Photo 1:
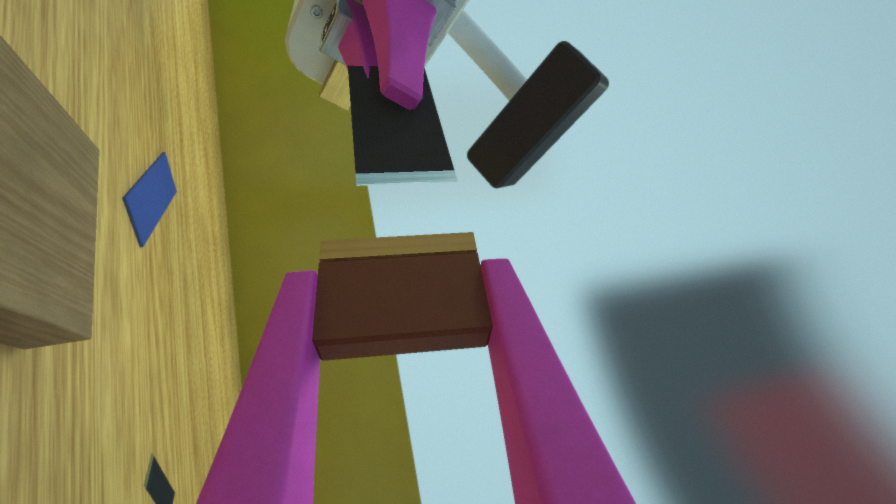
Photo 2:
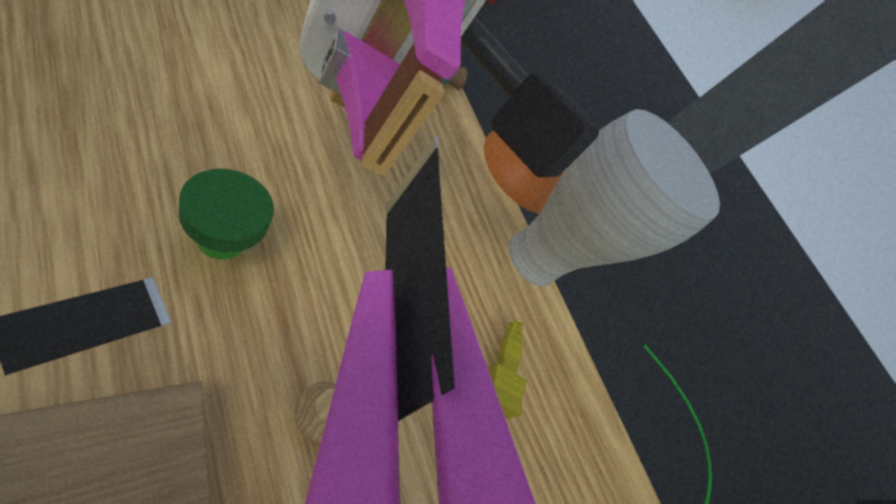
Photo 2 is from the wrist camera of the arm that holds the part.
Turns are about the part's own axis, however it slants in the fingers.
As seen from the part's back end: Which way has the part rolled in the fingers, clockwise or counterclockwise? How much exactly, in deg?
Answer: 29.6° clockwise
